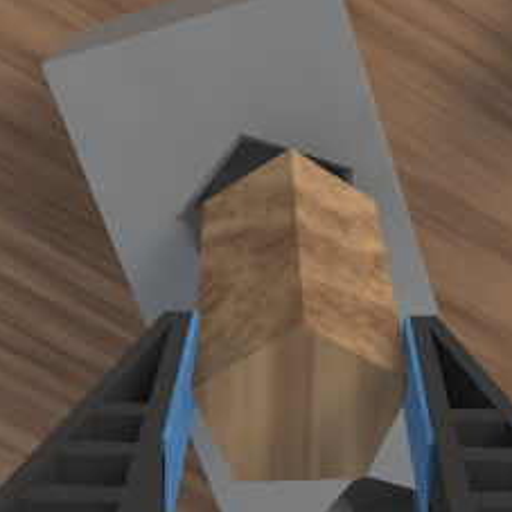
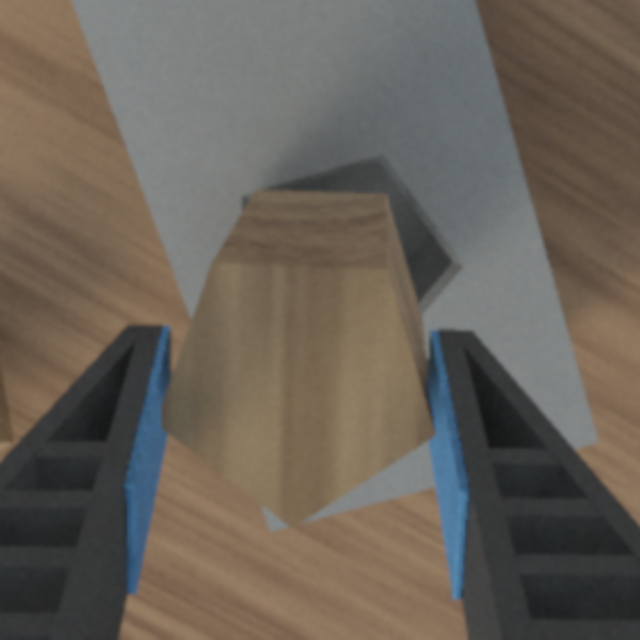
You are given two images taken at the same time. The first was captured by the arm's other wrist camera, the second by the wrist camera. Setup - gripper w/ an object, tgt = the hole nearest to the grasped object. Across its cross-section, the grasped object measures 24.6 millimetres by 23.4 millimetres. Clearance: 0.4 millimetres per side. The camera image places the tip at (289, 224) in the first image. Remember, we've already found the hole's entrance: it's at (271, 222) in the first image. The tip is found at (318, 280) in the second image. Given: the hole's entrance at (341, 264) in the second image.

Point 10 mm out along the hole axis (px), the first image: (268, 249)
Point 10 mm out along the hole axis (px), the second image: (343, 302)
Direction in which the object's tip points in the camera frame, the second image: [0.05, -0.09, 0.99]
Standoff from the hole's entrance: 2.7 mm
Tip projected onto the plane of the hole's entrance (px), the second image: (318, 270)
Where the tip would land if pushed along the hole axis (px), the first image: (289, 217)
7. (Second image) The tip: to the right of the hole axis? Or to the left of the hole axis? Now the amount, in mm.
2.8 mm left
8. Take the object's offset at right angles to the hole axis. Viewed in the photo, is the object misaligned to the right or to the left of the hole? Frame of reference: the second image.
Left
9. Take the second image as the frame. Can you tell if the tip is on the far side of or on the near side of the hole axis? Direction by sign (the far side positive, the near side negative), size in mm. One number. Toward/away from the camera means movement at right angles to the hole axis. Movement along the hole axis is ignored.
+0.7
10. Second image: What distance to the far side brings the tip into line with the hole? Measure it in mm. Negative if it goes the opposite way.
-0.7
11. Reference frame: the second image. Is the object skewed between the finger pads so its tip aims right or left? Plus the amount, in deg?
3° right
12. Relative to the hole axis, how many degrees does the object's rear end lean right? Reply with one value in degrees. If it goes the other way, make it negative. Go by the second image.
-3
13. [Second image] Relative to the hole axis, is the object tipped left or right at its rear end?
Left
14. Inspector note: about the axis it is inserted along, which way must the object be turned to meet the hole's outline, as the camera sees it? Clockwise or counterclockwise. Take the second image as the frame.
counterclockwise
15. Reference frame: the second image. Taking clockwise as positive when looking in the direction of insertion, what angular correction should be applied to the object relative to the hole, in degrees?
-19°
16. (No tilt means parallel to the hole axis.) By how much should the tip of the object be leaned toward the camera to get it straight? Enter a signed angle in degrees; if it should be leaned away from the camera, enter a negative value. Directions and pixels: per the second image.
12°
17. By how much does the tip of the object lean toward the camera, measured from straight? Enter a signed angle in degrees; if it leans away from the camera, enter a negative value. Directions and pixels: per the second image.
-12°
